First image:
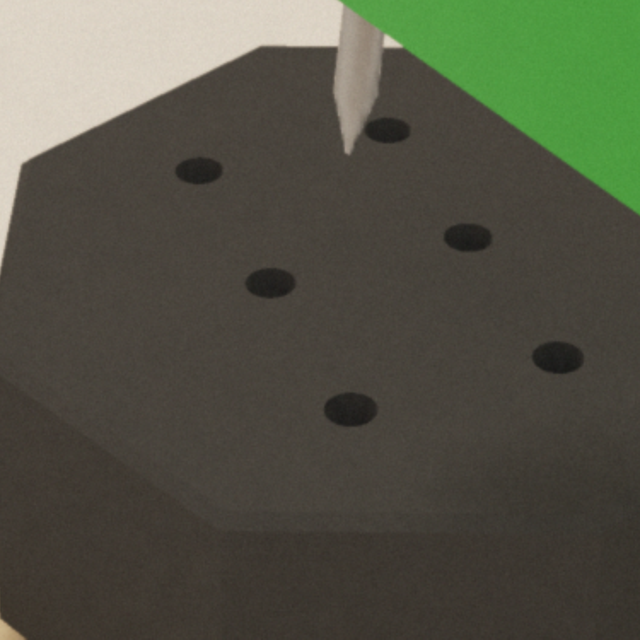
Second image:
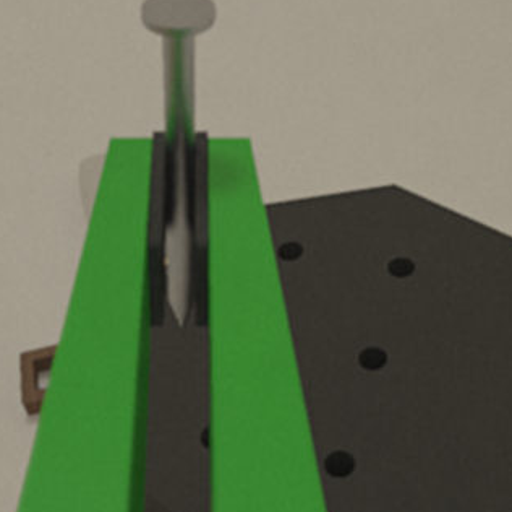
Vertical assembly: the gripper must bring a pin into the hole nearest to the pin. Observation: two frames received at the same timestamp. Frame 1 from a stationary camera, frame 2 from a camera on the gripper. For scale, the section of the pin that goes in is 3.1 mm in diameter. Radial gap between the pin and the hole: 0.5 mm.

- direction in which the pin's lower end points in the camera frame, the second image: [0.00, 0.74, 0.67]
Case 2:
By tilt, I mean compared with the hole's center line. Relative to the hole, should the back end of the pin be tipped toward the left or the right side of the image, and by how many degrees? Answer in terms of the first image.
Toward the left side, 6 degrees
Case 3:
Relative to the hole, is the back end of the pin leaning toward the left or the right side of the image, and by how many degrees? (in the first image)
Toward the right side, 6 degrees
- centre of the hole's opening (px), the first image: (350, 409)
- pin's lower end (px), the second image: (182, 325)
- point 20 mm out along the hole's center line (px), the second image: (187, 343)
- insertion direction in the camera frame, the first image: [-0.03, 0.86, 0.50]
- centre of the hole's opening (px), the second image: (214, 436)
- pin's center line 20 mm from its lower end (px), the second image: (180, 196)
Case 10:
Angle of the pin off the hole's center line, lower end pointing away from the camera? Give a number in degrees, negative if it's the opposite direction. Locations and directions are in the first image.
-9
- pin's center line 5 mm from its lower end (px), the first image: (356, 88)
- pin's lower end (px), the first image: (348, 152)
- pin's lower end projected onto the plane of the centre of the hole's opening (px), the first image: (345, 406)
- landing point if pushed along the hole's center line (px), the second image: (214, 433)
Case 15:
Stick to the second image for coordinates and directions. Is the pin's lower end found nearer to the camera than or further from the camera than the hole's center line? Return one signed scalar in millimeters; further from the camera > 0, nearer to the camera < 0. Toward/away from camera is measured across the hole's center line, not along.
0.5
